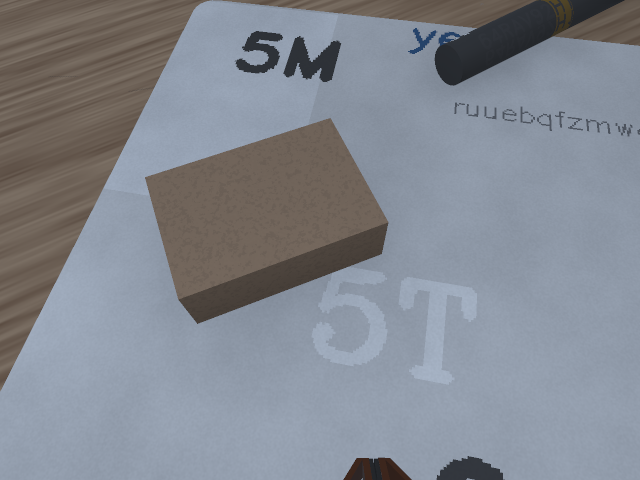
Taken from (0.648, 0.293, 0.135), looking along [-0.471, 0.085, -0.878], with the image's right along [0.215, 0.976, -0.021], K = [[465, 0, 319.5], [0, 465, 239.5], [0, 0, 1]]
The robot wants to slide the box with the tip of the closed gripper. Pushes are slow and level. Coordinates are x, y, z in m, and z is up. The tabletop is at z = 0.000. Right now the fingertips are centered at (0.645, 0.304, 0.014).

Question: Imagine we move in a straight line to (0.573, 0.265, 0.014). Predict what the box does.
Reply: It slides, and turns clockwise by about 35° (seen from above).

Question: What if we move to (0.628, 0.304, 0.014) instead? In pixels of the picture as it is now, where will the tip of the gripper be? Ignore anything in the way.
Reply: (354, 391)
